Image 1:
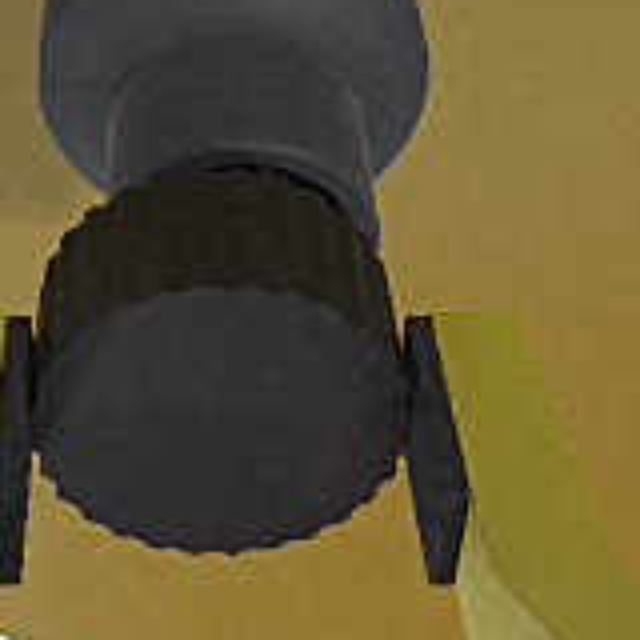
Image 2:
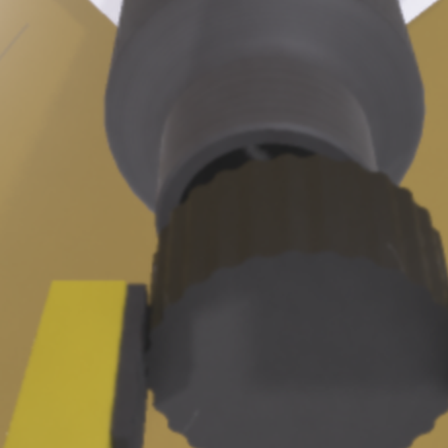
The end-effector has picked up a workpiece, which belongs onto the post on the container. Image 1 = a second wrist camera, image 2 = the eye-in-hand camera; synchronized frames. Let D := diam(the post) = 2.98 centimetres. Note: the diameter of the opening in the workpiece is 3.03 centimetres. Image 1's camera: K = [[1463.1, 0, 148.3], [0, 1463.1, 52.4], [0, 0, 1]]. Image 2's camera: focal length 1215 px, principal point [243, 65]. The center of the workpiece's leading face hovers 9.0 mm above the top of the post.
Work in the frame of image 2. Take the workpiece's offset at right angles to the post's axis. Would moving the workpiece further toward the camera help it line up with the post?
Yes
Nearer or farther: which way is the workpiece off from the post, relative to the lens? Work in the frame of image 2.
Farther
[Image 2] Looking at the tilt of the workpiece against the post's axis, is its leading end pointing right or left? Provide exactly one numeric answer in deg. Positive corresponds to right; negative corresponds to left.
1
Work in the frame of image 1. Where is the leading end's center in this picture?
[213, 307]
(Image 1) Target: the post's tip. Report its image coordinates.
[241, 248]
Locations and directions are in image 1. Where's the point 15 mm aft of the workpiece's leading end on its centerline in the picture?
[219, 417]
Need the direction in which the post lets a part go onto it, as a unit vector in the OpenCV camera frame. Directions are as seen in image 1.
[0.01, -0.62, 0.79]
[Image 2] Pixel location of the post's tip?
[269, 224]
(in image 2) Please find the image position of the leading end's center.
[298, 270]
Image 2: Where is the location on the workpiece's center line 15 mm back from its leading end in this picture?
[303, 361]
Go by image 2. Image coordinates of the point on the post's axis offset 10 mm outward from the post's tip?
[272, 271]
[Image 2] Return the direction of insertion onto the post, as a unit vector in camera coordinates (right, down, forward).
[-0.01, -0.46, 0.89]
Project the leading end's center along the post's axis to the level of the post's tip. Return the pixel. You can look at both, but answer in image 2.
[294, 227]
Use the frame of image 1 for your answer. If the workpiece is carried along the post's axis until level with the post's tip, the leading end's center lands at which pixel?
[211, 244]
